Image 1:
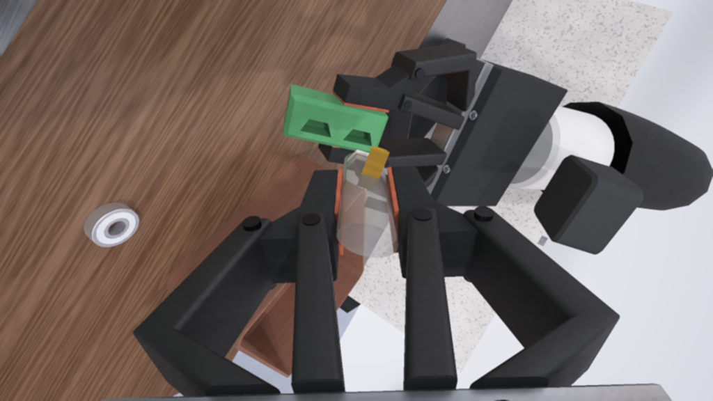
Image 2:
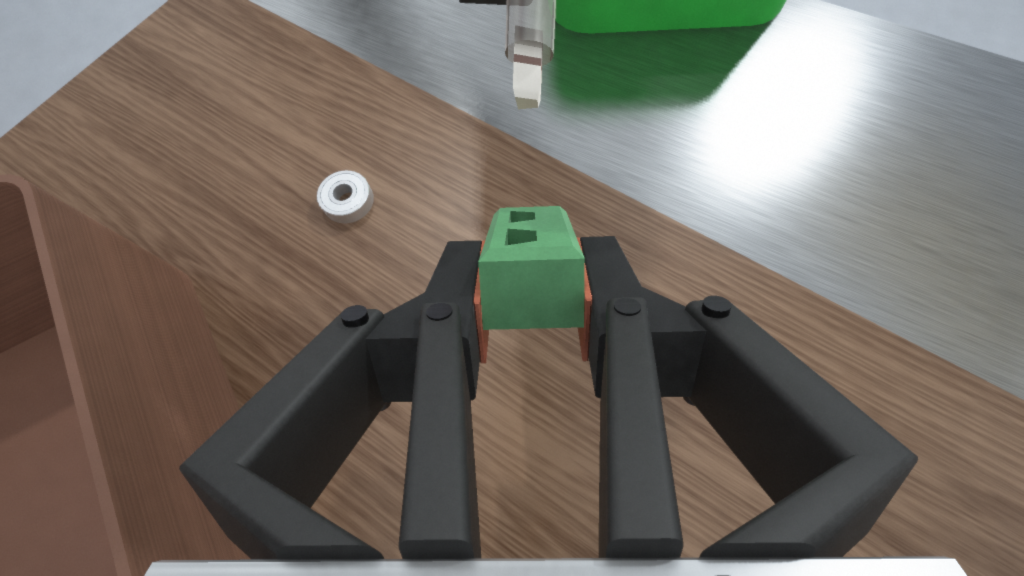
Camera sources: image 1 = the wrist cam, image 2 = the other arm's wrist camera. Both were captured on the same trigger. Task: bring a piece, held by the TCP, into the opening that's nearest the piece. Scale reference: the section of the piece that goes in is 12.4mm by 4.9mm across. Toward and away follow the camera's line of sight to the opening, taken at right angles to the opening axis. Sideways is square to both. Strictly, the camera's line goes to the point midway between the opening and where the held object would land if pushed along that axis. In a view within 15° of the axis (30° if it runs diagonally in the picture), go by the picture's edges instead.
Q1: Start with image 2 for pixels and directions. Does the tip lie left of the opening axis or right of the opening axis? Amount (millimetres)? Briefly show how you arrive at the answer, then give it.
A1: Tip at (527, 103), opening at (521, 236)
Gap along the axis ≈ 25.5 mm
Pushed straight in, it lands at (530, 231)
Its miss has a component of 9.6 px right
Scale that way ≈ 4.77 px/mm
Offset = 9.6 / 4.77 = 2.0 mm
So: 2.0 mm right
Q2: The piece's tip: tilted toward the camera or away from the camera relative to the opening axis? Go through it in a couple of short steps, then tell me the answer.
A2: If it were straight, the piece would be seen about 91° from end-on
It's seen about 102° from end-on
Its rear end leans 102 - 91 = 11° away from the camera, so its tip points toward the camera
So: toward
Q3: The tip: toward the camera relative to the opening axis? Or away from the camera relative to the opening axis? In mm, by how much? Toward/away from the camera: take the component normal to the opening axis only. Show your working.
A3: Image 2: tip at (527, 103), opening at (521, 236)
Image 1: tip at (364, 157), opening at (359, 137)
Let g be the gap along the axis, d the offset away from image 2's camera, and s the offset to the right in image 2
s ≈ 2.0 mm
In image 2 it looks 25.6 mm out along the axis: 0.97 g + 0.24 d = 25.6
In image 1 it looks -1.4 mm across the axis (right is positive): -0.79 d + 0.62 s = -1.4
Solving: g = 25.6 mm, d = 3.3 mm
So: 3.3 mm away
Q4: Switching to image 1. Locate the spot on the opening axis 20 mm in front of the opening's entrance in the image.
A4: (367, 156)
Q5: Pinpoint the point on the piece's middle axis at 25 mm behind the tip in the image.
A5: (365, 182)
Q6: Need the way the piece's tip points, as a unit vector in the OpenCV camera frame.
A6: [0.01, -0.46, 0.89]
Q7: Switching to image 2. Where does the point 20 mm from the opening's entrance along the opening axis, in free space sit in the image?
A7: (517, 134)
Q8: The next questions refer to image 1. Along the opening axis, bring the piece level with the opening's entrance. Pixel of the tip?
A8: (353, 131)
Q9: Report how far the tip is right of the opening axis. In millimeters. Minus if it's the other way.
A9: -1.4
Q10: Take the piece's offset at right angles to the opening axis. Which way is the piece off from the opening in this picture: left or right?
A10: left
